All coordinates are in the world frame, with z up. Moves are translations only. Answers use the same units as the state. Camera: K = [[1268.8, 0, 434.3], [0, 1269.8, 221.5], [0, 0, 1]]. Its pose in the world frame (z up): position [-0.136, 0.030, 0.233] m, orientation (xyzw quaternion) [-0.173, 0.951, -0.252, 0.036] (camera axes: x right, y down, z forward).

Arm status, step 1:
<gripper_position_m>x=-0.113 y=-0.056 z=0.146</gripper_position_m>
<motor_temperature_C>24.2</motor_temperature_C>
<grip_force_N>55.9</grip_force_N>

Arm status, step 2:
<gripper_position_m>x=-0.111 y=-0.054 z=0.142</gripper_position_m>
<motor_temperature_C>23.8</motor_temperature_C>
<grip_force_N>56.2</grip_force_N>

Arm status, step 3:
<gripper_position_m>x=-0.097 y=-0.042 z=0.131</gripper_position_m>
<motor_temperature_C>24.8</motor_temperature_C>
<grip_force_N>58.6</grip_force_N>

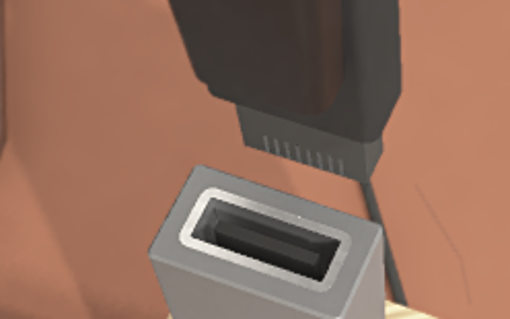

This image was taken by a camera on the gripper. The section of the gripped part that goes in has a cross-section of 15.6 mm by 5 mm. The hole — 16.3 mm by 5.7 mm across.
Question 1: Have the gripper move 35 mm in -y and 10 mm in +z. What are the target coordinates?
x=-0.097 y=-0.077 z=0.141
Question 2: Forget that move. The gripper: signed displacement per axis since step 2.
x=0.014 y=0.012 z=-0.011
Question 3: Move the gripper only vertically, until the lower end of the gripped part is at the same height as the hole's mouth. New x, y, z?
x=-0.097 y=-0.042 z=0.131
